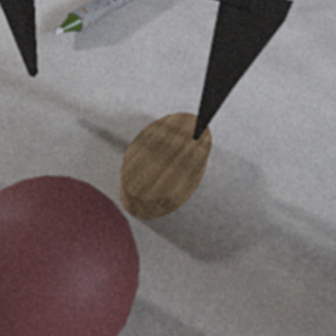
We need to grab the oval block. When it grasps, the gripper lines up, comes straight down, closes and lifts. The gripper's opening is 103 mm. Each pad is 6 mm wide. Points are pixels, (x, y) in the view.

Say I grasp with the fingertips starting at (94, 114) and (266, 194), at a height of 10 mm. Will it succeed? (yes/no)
yes
